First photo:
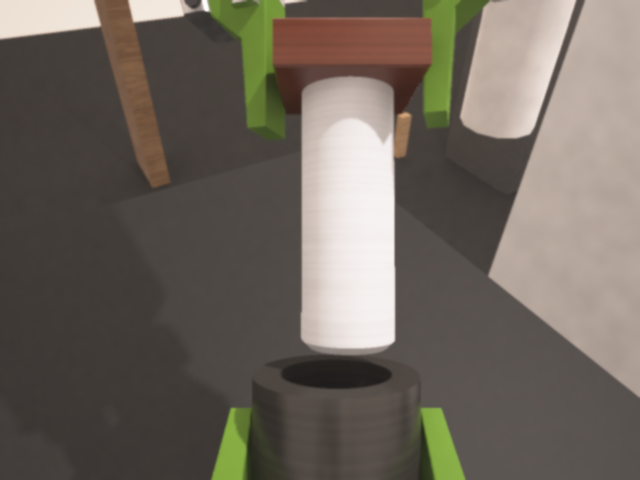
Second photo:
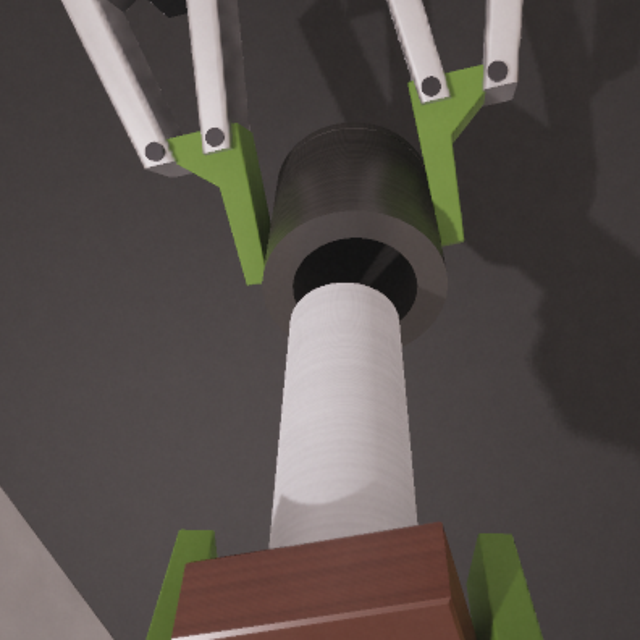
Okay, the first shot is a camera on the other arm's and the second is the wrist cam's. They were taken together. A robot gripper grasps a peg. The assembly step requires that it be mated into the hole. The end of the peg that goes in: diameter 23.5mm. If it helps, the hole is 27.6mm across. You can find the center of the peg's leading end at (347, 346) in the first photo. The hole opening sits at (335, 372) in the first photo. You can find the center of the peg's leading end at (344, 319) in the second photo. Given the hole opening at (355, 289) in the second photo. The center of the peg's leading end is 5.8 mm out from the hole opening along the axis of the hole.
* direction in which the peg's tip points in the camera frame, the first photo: [0.00, 1.00, -0.03]
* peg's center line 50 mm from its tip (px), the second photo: (344, 519)
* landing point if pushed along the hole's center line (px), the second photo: (344, 303)
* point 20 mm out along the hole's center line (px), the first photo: (335, 291)
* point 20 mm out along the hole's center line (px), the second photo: (356, 351)
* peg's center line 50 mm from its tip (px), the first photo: (347, 151)
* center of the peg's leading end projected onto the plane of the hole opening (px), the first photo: (347, 369)
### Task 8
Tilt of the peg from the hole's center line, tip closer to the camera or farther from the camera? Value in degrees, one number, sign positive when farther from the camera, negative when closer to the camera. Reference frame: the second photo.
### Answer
0.0
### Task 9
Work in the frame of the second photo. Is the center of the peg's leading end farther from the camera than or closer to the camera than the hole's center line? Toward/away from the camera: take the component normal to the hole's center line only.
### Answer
farther
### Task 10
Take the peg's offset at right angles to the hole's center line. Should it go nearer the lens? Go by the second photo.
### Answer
Yes
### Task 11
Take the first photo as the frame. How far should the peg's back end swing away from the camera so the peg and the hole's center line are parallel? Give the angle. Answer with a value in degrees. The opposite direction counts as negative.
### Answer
0.0
